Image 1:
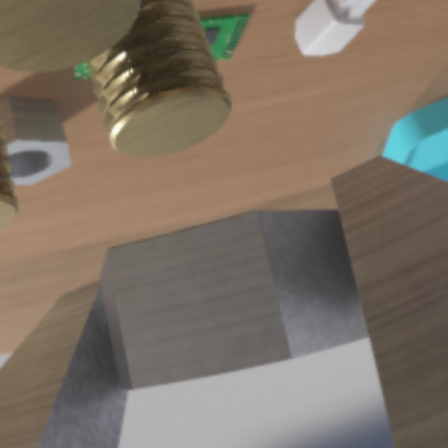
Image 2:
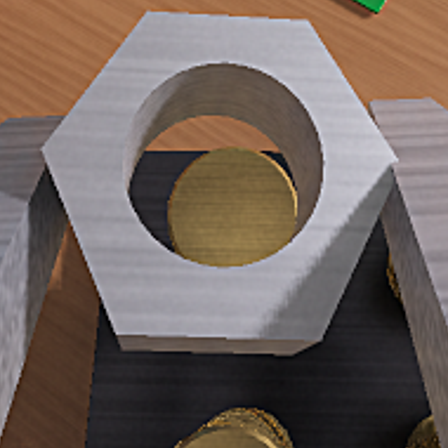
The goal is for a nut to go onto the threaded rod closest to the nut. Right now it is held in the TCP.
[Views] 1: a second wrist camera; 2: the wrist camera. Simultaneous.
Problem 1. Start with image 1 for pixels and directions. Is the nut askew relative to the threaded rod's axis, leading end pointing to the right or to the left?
Right
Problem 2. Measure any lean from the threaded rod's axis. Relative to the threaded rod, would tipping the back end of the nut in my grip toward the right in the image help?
Yes
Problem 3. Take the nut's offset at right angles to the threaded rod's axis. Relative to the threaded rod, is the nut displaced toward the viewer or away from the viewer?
Toward the viewer
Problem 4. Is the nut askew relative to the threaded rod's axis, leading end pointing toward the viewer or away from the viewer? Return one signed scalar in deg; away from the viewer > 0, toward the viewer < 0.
-4
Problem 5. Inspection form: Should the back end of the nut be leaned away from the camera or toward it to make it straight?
The back end should be leaned 4° toward the camera.
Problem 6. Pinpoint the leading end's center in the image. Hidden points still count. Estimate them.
(219, 244)
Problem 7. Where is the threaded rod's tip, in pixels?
(172, 128)
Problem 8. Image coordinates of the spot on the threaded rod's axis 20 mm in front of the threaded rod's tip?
(214, 251)
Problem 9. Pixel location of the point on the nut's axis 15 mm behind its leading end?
(243, 352)
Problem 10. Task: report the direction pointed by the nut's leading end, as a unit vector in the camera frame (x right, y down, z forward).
[-0.22, -0.88, 0.43]
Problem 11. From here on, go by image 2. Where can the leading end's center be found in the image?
(213, 198)
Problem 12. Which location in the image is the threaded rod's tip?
(233, 212)
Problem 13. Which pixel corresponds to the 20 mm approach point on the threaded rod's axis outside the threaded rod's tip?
(225, 181)
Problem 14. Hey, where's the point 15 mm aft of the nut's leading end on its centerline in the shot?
(222, 162)
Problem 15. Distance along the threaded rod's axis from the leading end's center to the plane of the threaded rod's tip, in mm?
19.9 mm
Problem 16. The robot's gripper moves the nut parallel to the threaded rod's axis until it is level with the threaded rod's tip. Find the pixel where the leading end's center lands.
(223, 227)
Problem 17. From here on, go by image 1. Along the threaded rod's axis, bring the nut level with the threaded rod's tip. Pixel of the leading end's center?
(176, 120)
